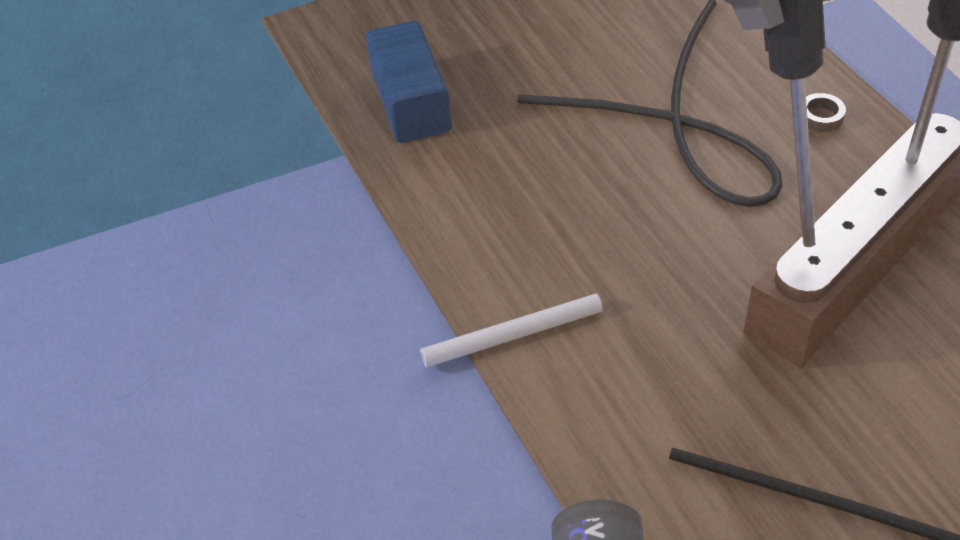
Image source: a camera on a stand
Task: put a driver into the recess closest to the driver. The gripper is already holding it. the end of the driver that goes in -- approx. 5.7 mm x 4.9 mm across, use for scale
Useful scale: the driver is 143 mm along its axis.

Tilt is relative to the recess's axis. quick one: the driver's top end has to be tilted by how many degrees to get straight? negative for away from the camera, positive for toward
+12.4°
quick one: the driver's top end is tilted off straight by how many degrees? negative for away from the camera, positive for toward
-12.4°
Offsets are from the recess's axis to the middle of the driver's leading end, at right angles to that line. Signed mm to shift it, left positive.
-3.4 mm
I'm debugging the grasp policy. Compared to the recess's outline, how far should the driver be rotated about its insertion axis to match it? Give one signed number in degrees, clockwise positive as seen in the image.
-14.5°
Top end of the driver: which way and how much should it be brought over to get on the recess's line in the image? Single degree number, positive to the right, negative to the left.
13.8°
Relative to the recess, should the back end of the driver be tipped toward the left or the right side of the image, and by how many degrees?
Toward the right side, 13.8 degrees
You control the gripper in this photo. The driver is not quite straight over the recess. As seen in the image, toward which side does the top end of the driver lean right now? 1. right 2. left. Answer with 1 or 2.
2
